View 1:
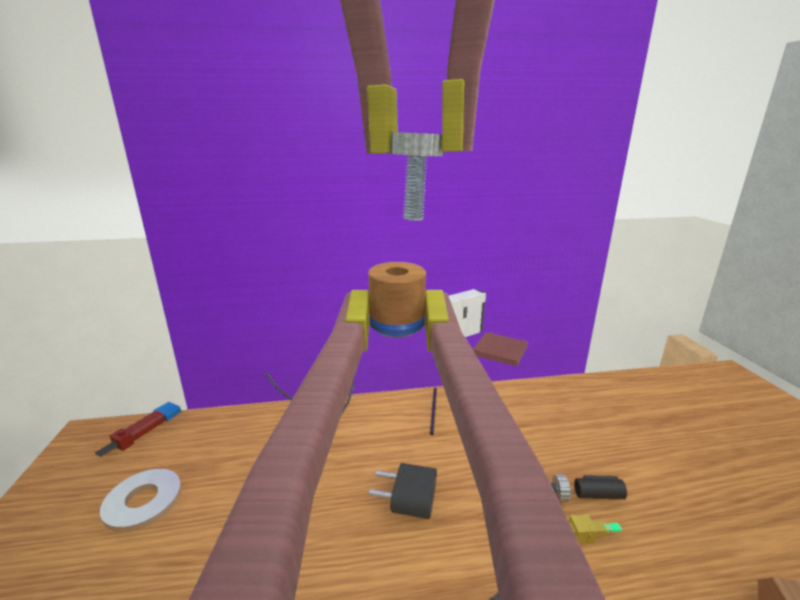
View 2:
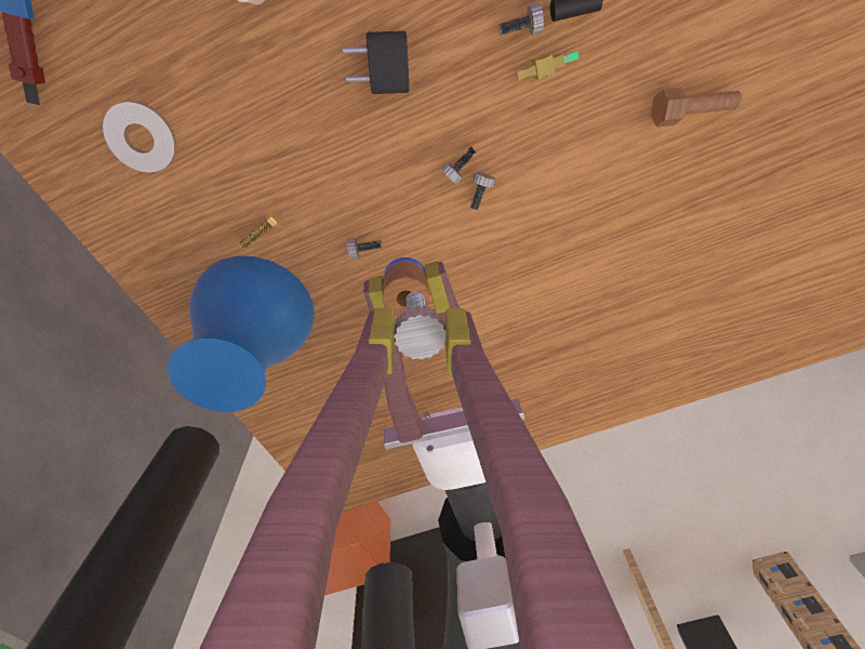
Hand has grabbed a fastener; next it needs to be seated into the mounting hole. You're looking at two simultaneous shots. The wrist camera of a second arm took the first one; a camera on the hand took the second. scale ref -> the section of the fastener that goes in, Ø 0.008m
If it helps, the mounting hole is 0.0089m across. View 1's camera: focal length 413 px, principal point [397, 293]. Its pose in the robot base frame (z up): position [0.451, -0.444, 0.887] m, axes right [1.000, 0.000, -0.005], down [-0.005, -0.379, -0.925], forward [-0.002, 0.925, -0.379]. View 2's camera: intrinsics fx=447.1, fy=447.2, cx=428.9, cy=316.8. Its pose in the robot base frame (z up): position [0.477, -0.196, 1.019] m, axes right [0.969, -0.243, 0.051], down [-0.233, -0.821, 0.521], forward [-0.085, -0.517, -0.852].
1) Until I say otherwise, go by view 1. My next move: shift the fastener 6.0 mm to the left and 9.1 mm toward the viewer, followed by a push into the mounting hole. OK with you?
No. Tilt the fastener's back end 2° to the left and 3° toward the viewer, pivoting on its tip. Then make that move, and guide it straight in.
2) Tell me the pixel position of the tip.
[413, 218]
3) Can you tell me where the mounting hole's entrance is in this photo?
[397, 271]
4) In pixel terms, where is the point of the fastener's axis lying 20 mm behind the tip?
[416, 164]
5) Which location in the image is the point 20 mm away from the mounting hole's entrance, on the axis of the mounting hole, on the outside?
[397, 219]
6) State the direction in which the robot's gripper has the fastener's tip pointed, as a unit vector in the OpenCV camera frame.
[-0.04, 0.93, 0.36]
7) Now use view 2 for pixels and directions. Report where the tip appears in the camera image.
[415, 299]
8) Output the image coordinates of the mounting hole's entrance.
[405, 298]
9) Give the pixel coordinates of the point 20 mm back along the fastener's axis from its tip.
[418, 323]
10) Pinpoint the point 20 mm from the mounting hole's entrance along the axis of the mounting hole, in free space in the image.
[406, 322]
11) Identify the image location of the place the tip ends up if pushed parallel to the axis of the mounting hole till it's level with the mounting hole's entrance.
[413, 279]
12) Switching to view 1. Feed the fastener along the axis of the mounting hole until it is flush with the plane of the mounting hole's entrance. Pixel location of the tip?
[412, 263]
